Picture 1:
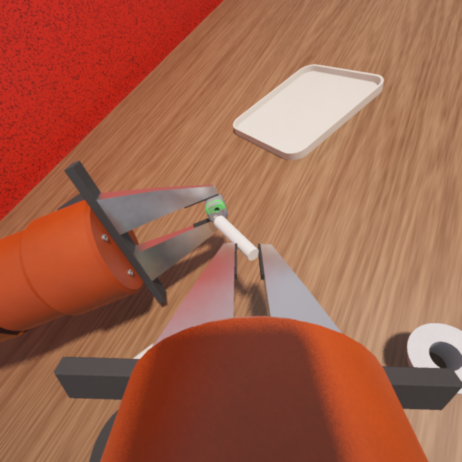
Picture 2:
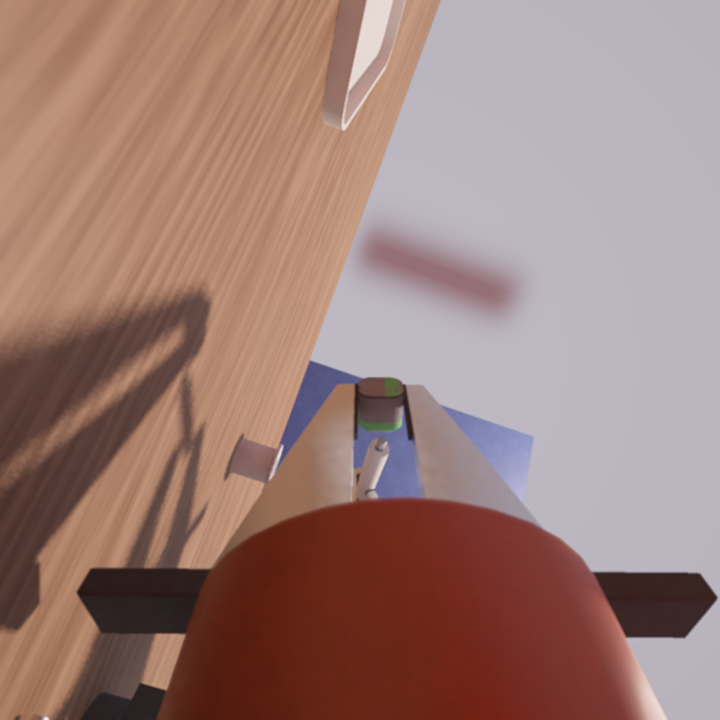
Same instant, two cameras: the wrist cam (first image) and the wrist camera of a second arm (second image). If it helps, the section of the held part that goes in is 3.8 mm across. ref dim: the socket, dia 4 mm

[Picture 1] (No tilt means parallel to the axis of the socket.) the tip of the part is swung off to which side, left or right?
left

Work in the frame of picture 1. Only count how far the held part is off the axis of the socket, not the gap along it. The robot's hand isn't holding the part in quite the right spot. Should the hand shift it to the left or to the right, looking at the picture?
It should shift it to the right.

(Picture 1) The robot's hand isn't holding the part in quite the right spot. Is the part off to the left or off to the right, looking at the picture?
It's off to the left.

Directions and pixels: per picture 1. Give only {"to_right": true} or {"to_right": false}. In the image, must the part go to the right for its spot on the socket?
{"to_right": true}

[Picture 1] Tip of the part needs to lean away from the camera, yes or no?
Yes

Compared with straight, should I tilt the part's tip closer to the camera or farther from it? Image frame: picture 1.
Farther from the camera.

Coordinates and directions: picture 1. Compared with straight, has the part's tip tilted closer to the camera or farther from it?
Closer to the camera.

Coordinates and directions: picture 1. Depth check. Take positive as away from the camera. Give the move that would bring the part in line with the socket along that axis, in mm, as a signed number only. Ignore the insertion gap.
-1.8

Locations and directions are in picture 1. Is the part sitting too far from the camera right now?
Yes

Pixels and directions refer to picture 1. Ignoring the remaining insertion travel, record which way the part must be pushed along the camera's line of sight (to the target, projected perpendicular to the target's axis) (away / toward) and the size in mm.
Toward, 1.8 mm
